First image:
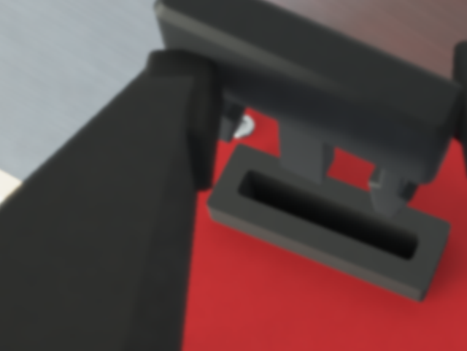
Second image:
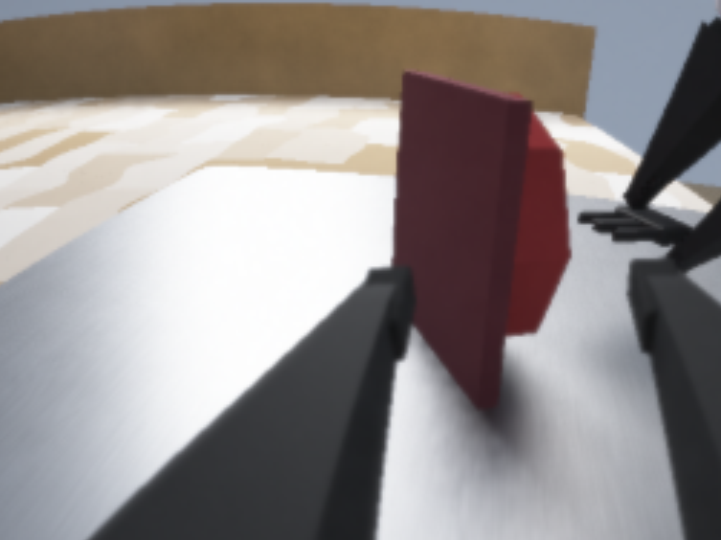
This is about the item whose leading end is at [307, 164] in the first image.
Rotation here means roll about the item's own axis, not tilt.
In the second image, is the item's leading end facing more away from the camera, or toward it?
toward
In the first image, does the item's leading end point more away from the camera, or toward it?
away
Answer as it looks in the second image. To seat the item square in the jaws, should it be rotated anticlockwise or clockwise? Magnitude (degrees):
27° clockwise
